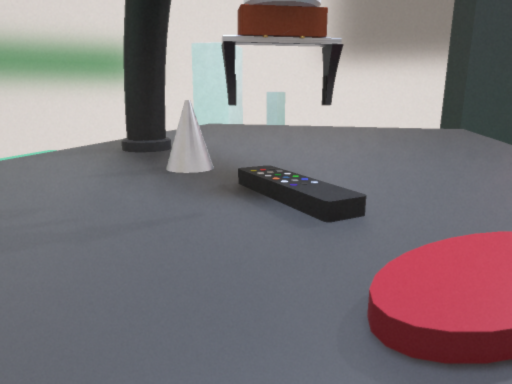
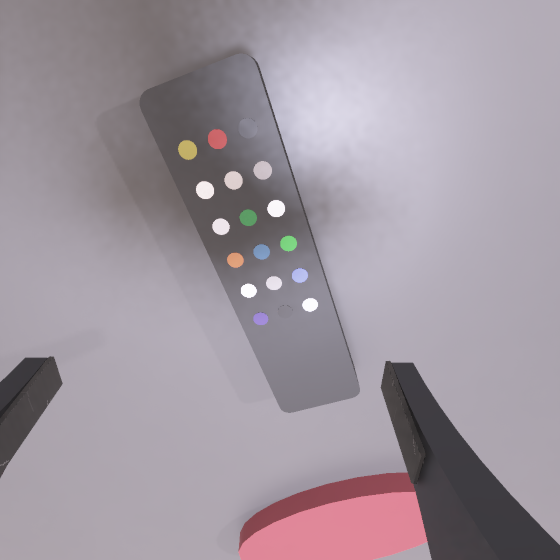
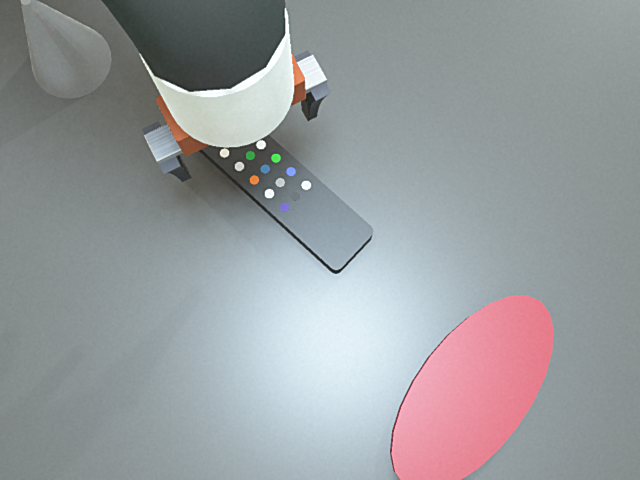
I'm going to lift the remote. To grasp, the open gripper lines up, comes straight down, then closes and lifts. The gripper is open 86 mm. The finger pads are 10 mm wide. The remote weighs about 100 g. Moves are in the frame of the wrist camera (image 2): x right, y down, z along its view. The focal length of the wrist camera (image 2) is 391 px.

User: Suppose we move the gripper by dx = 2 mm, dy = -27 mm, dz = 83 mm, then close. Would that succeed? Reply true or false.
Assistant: true

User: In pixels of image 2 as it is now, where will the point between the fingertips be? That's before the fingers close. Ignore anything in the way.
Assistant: (252, 274)
